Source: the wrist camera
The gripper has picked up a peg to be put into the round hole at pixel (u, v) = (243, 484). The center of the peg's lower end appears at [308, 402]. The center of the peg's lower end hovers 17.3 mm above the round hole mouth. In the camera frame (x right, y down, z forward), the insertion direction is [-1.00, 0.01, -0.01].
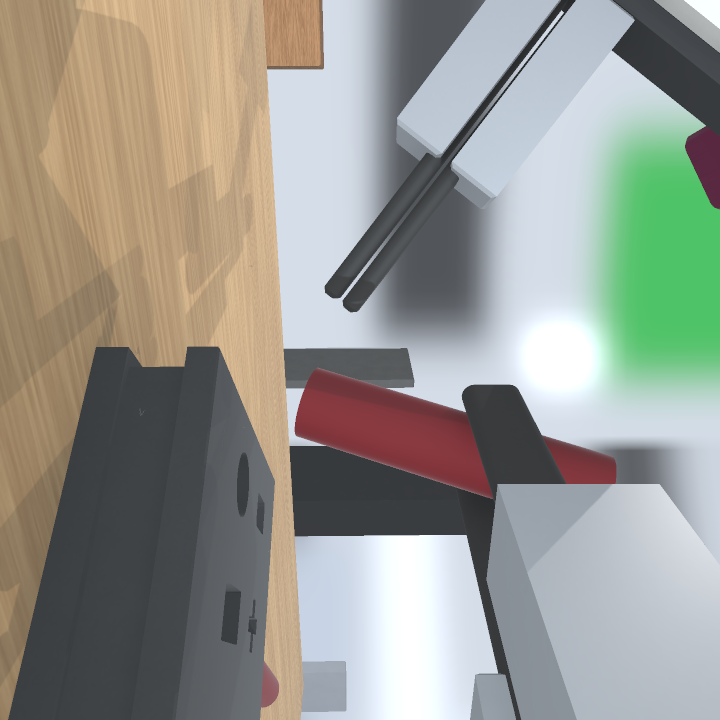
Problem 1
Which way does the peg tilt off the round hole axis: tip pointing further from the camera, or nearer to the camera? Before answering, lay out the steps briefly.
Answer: If it were straight, the peg would be seen about 85° from end-on
It's seen about 78° from end-on
Its rear end leans 85 - 78 = 7° nearer to the camera, so its tip points further from the camera
Answer: Further
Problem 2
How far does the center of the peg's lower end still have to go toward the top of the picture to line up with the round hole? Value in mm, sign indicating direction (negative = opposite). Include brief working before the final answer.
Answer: Tip at [308, 402], round hole at [243, 484]
Gap along the axis ≈ 17.3 mm
Pushed straight in, it lands at [224, 402]
Its miss has a component of 81.5 px toward the top of the picture
Scale that way ≈ 4.53 px/mm
Offset = 81.5 / 4.53 = 18.0 mm
Answer: -18.0
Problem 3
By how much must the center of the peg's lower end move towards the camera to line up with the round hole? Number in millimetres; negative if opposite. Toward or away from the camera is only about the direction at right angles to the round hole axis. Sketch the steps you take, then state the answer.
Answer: Tip at [308, 402], round hole at [243, 484]
Gap along the axis ≈ 17.3 mm
Pushed straight in, it lands at [224, 402]
Its miss has a component of 20.8 px nearer to the camera
Scale that way ≈ 0.92 px/mm
Offset = 20.8 / 0.92 = 22.6 mm
Answer: -22.6
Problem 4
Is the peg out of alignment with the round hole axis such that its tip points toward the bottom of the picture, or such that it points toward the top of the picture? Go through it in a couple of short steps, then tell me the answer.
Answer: Tip at [308, 402]
30 mm back along its center line: [448, 445]
If it were straight, that would be at [452, 401]
The difference has a component of 45.1 px toward the bottom of the picture
At about 4.94 px/mm, that's 45.1 / 4.94 = 9.1 mm
Its rear end leans asin(9.1 / 30) = 18° that way, so its tip points toward the top of the picture
Answer: Up
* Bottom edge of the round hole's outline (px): [242, 517]
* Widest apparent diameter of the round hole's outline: 66 px
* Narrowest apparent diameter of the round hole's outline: 12 px
